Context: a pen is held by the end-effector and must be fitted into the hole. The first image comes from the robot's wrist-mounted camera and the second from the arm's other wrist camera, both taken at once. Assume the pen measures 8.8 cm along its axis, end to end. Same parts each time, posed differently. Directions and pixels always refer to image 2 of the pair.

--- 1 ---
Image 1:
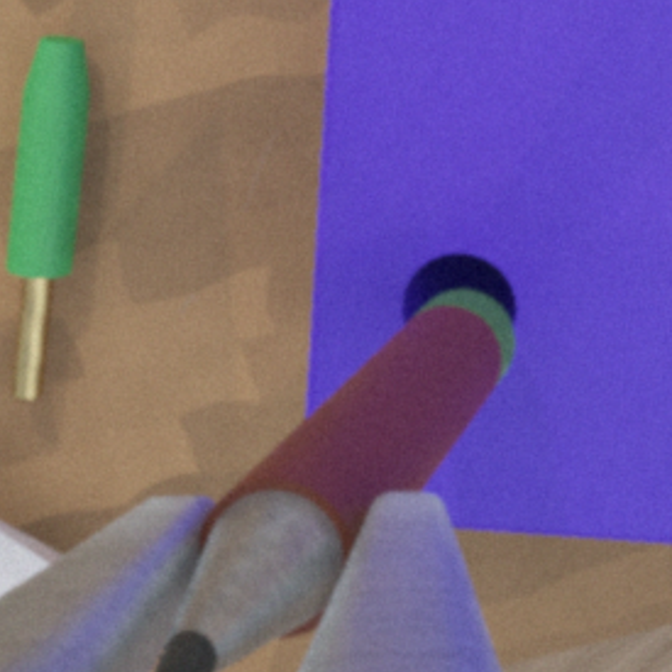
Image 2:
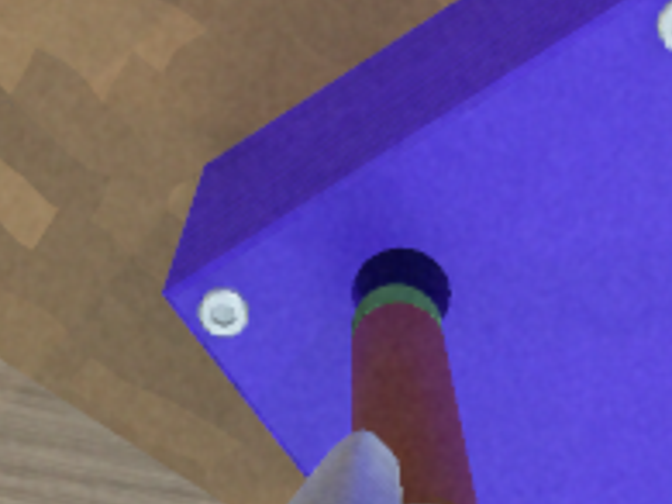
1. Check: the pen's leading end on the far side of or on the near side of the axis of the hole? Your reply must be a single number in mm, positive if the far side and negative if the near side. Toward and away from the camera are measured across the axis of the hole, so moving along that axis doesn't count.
+2.0

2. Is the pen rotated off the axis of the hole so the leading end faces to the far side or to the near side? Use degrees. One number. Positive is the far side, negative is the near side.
+6

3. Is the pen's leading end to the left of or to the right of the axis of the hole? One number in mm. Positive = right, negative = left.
-0.7

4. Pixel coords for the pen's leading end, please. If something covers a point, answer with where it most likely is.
(396, 326)

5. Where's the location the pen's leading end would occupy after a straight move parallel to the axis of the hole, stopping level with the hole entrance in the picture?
(395, 310)

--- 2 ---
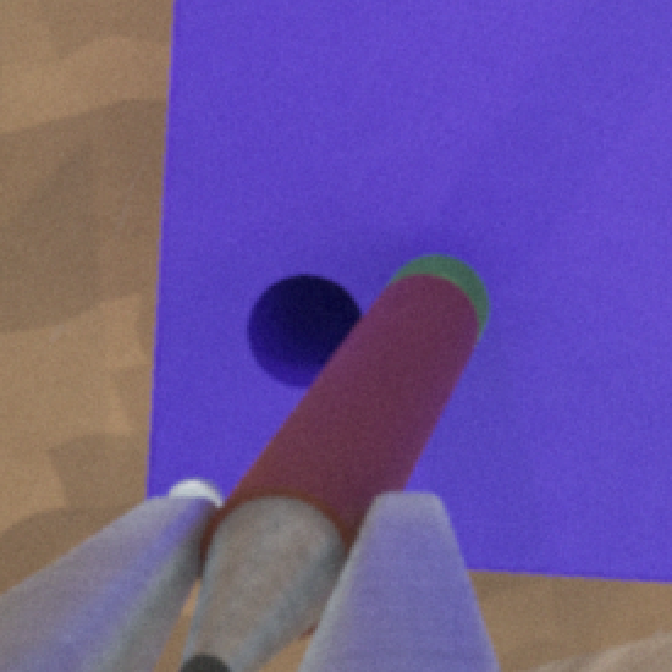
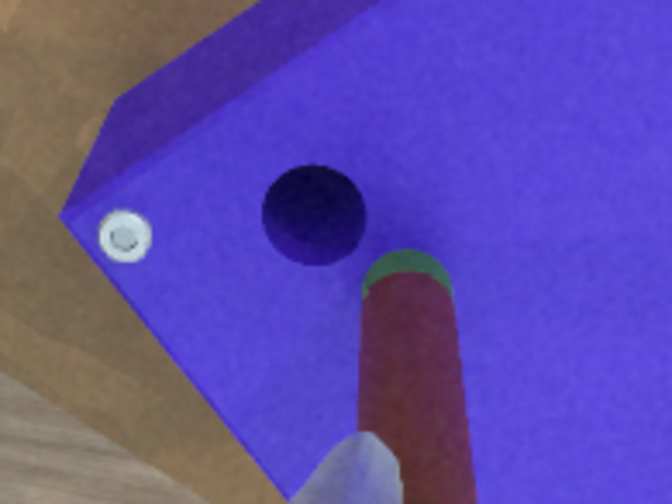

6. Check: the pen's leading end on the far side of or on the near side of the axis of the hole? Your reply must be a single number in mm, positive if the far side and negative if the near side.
+9.4

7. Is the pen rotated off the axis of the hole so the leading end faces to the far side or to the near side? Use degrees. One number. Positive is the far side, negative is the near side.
+2

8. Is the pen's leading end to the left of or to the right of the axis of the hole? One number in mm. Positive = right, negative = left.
+10.5

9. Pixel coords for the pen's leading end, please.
(407, 290)

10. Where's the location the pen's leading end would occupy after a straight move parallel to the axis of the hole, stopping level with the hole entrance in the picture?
(407, 289)

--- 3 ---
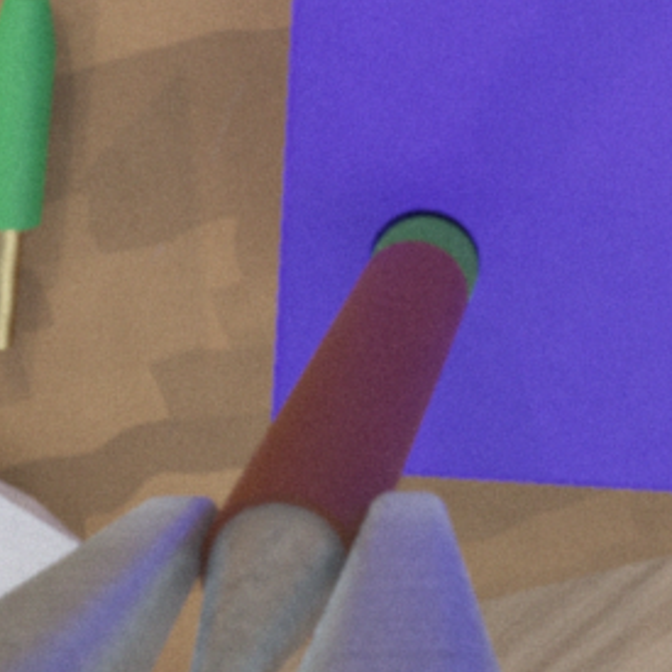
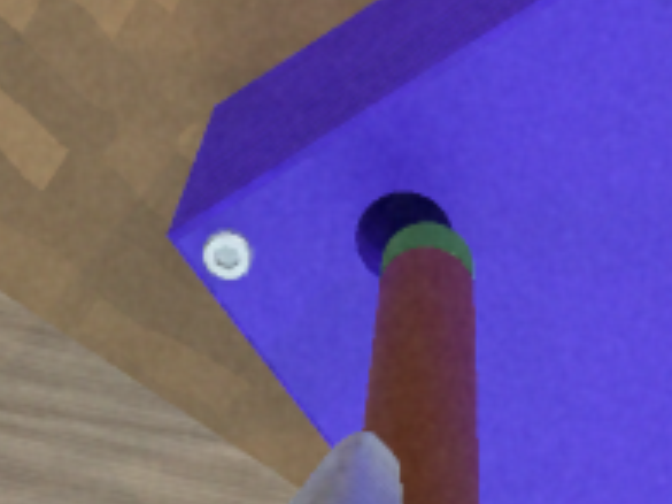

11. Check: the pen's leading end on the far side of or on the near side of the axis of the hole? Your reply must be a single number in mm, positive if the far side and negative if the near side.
-0.4

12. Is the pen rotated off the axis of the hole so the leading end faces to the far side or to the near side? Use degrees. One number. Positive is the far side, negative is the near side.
+1

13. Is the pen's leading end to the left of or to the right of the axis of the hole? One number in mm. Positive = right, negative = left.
+2.8

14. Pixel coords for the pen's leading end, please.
(427, 263)

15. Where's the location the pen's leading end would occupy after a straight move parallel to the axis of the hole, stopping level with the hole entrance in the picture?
(427, 236)

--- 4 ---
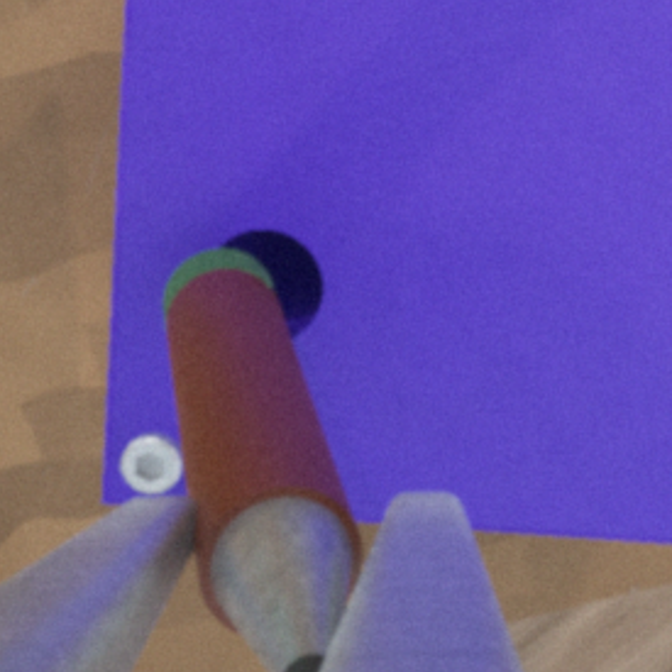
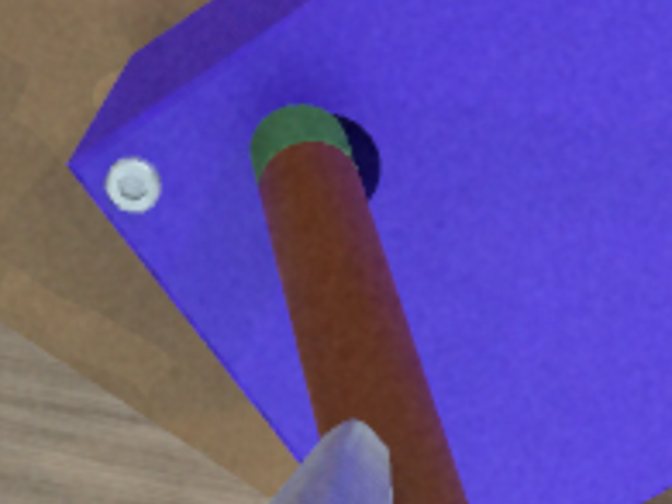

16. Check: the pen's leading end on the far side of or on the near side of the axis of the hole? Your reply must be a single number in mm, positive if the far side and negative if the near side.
-2.4

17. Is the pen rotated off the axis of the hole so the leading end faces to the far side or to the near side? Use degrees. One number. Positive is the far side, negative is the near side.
-12

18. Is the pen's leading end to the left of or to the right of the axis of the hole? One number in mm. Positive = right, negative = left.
-3.6

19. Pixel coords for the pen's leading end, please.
(297, 144)

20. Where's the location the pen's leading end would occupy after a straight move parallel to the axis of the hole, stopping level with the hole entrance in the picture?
(297, 140)
